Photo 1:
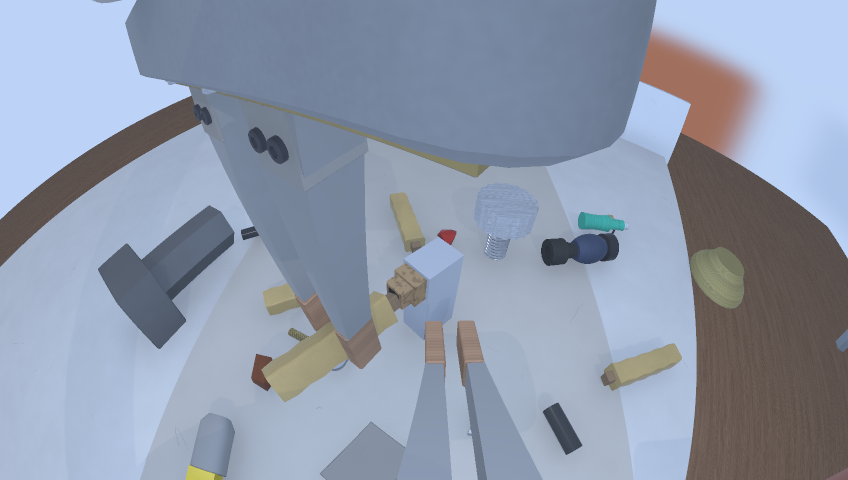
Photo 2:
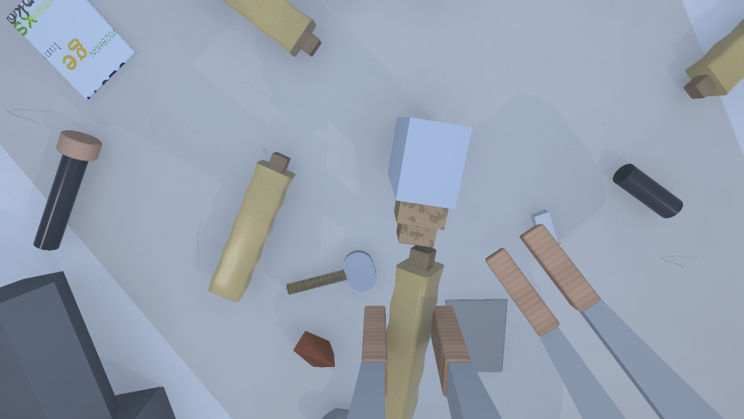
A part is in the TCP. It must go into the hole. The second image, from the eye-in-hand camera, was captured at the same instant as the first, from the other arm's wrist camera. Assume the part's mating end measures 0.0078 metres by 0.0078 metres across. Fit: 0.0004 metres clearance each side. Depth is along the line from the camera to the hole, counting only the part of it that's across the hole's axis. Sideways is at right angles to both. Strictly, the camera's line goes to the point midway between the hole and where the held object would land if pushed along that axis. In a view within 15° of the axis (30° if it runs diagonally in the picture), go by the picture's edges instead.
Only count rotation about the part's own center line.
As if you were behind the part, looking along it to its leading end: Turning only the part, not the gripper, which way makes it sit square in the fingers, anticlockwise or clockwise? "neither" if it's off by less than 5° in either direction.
clockwise
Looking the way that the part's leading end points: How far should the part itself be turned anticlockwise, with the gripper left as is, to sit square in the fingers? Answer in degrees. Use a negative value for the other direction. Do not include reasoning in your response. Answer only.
-31
